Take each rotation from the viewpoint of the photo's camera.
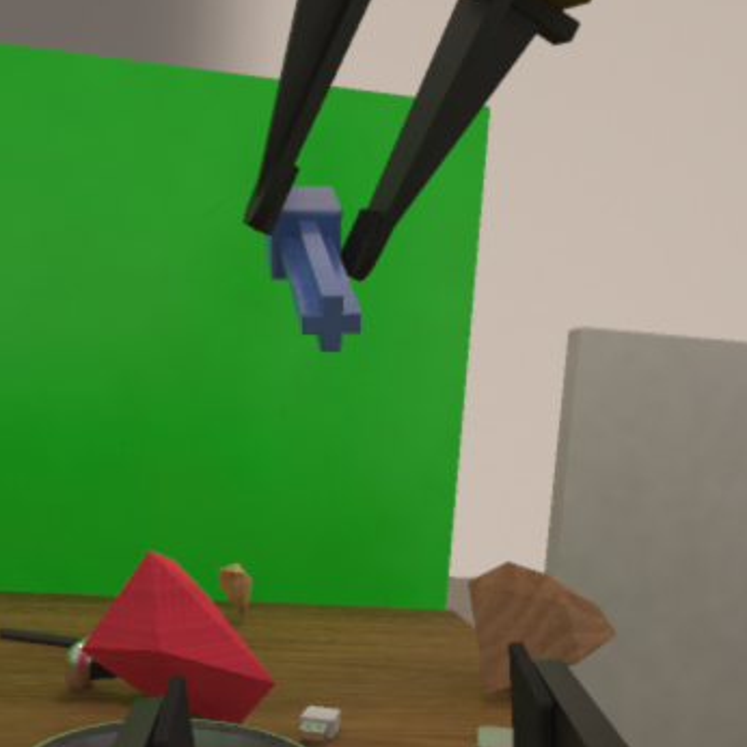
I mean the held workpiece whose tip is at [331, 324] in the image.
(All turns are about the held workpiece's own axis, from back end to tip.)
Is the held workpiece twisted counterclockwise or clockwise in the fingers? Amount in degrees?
28 deg counterclockwise
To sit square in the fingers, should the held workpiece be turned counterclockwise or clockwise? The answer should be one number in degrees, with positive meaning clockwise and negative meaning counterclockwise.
28
